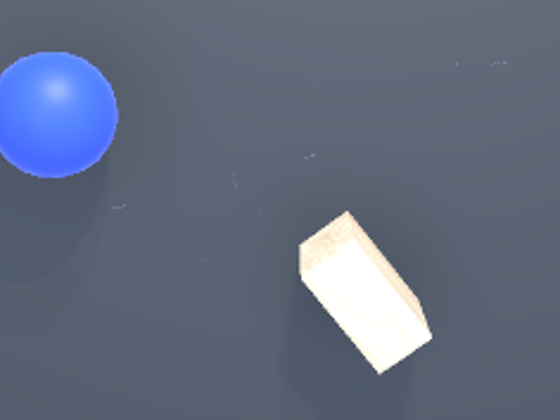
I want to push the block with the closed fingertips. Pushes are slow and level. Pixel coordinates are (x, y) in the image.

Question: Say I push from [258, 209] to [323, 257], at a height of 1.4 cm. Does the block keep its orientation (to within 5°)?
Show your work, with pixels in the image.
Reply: In the image, it goes mostly right.
The center of mass is at [363, 289]. Projected to the push's height, it's at [362, 285].
The push's line passes through the center of mass.
Pushing right, through the center of mass, slides it with almost no turn.
Answer: Yes.
